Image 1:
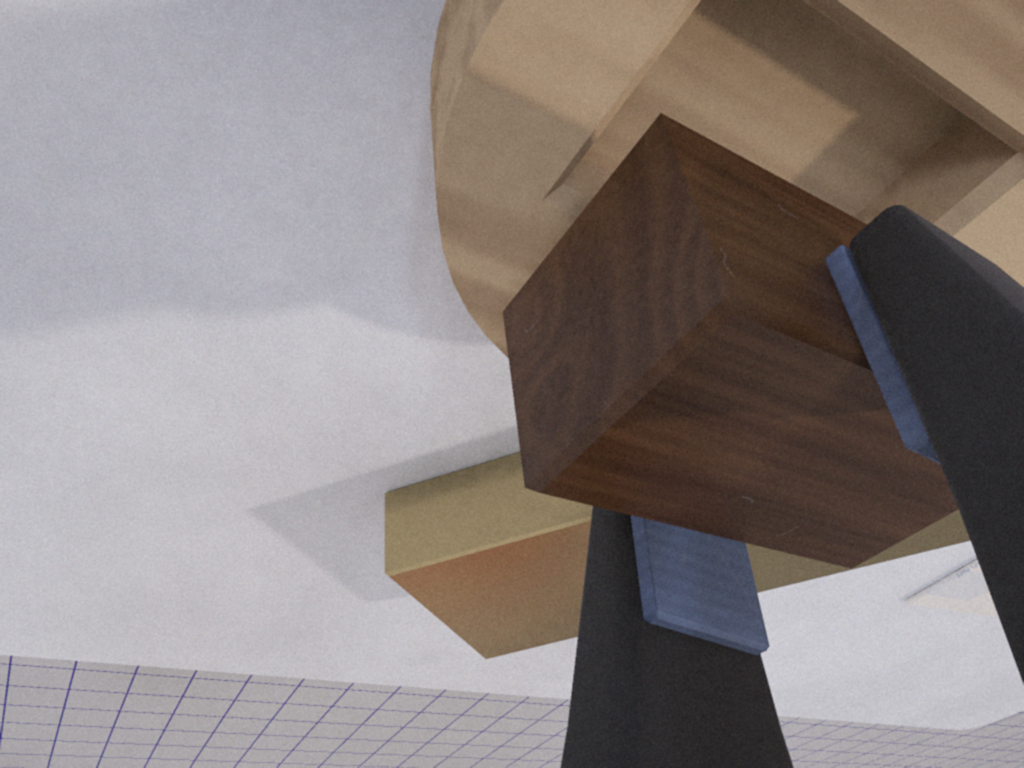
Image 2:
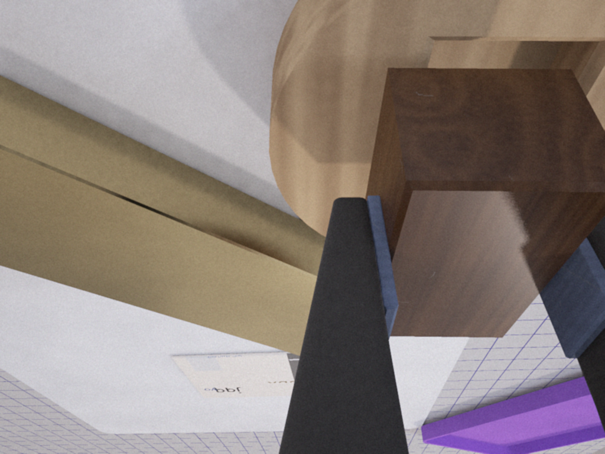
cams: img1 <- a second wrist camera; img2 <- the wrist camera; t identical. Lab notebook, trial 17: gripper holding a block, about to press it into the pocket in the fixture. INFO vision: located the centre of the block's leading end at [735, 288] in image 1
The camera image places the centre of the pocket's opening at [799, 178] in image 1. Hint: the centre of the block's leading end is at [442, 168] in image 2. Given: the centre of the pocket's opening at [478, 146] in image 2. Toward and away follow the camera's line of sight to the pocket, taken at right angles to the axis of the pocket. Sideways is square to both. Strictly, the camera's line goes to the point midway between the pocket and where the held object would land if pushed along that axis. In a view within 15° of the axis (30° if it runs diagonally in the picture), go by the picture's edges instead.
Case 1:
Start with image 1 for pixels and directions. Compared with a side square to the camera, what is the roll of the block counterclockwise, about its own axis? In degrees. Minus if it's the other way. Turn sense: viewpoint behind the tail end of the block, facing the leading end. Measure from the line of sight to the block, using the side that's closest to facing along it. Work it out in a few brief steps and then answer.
Across its leading end, its midline runs from [662, 357] to [822, 206]
Square to the camera, that would run from [628, 330] to [851, 242]
So it's rolled about 32° counterclockwise
Final answer: 32

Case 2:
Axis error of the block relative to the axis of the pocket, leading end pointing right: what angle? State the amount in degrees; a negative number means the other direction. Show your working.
Leading end at [735, 288]
20 mm back along its center line: [790, 429]
If it were straight, that would be at [791, 428]
The difference has a component of 2.1 px left
At about 10.58 px/mm, that's 2.1 / 10.58 = 0.2 mm
Its tail end leans asin(0.2 / 20) = 1° that way, so its leading end points right
Final answer: 1

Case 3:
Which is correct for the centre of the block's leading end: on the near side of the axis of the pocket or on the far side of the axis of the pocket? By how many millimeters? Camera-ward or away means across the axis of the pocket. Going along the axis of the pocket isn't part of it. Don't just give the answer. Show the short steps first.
Image 1: leading end at [735, 288], pocket at [799, 178]
Image 2: leading end at [442, 168], pocket at [478, 146]
Let g be the gap along the axis, d the offset away from image 1's camera, and s the offset to the right in image 1
s ≈ -11.4 mm
In image 1 it looks 7.3 mm out along the axis: 0.68 g + 0.73 d + 0.06 s = 7.3
In image 2 it looks -7.3 mm across the axis (right is positive): -0.83 d + 0.56 s = -7.3
Solving: g = 10.6 mm, d = 1.1 mm
Final answer: 1.1 mm to the far side

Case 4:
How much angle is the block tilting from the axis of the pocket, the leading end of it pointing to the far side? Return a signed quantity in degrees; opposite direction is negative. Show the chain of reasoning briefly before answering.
If it were straight, the block would be seen about 48° from end-on
It's seen about 48° from end-on
Its tail end leans 48 - 48 = 0°
Final answer: 0
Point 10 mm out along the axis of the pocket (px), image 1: [829, 233]
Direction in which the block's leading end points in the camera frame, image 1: [-0.09, -0.77, 0.63]
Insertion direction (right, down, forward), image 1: [-0.10, -0.77, 0.63]
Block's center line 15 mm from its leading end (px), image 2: [456, 231]
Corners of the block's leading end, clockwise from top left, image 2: [392, 69], [561, 70], [476, 235], [362, 234]
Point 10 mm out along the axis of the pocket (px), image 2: [489, 181]
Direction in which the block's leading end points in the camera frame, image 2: [0.01, -0.81, 0.59]
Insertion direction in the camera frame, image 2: [0.00, -0.80, 0.59]
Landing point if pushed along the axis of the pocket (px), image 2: [433, 131]
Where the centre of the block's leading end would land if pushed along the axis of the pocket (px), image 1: [711, 230]

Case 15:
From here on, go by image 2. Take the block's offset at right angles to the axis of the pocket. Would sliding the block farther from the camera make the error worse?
No
